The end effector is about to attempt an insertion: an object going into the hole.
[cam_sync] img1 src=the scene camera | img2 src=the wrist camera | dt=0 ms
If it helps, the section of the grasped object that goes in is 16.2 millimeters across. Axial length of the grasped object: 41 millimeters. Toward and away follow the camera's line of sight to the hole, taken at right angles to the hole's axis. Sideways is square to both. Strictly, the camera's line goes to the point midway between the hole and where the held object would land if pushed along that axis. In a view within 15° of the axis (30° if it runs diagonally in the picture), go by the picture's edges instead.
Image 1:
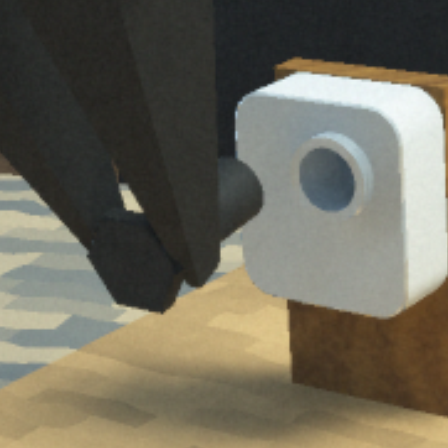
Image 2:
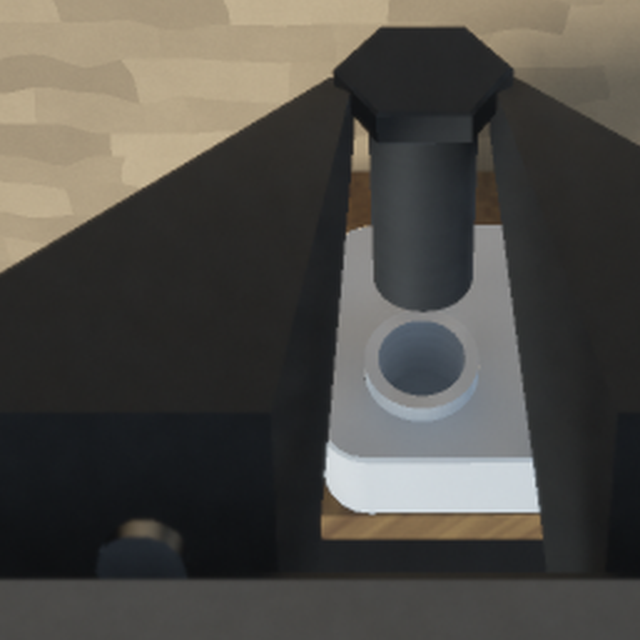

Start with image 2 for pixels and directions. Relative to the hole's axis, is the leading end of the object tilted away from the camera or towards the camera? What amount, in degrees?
8° towards
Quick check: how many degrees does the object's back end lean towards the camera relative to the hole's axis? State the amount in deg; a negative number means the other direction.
-8
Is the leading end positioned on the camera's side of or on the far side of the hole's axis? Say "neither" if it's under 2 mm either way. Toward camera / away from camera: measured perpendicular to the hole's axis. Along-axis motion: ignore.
Camera's side
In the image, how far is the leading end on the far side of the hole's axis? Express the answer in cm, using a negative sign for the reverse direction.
-0.94
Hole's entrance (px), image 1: (326, 179)
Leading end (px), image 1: (235, 188)
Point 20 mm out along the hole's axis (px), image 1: (281, 203)
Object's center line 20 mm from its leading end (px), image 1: (185, 224)
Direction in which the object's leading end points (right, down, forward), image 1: [0.55, -0.37, 0.75]
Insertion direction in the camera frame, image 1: [0.56, -0.23, 0.79]
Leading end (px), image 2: (423, 275)
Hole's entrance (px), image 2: (421, 357)
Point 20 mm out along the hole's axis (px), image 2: (421, 295)
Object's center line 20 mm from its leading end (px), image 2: (423, 180)
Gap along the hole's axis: 3.84 cm
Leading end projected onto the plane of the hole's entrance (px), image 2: (422, 400)
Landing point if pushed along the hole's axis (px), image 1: (324, 144)
